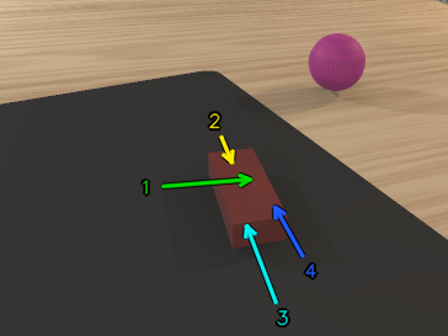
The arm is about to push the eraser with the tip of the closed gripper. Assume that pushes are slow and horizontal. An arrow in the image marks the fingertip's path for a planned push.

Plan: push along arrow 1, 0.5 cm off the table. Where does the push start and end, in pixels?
From [163, 186] to [249, 179]

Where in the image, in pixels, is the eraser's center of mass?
[243, 192]

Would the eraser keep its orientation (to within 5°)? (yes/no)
no
